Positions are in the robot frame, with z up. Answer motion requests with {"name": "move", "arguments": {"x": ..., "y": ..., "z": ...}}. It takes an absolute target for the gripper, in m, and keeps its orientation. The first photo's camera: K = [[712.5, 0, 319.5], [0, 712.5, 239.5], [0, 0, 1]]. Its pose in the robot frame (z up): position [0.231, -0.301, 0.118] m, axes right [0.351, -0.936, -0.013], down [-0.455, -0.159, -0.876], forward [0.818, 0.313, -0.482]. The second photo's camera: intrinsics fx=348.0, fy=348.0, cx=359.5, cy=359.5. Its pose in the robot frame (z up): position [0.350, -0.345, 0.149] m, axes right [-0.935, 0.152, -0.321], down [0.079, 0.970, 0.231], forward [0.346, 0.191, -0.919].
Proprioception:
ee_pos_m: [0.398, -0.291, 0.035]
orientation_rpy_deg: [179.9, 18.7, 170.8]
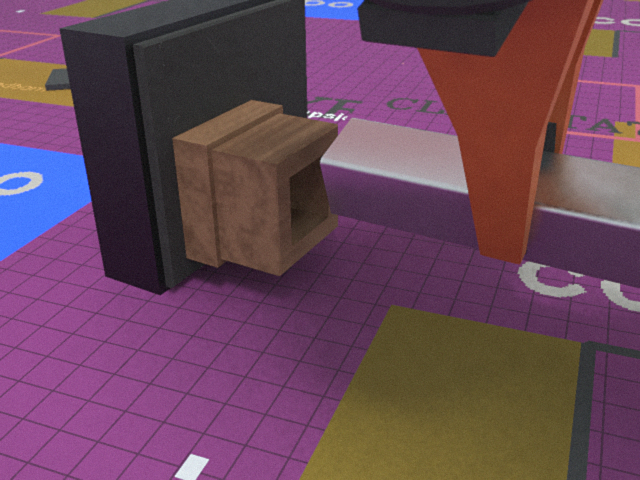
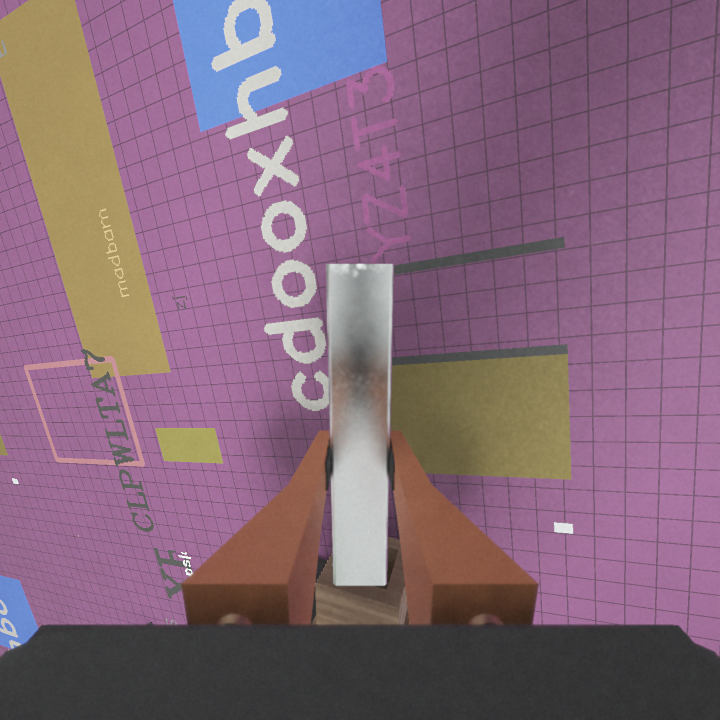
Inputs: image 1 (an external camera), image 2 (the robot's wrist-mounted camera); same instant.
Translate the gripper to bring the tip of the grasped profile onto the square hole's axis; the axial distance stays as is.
{"name": "move", "arguments": {"x": 0.398, "y": -0.291, "z": 0.022}}
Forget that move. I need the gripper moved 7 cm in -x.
{"name": "move", "arguments": {"x": 0.328, "y": -0.291, "z": 0.035}}
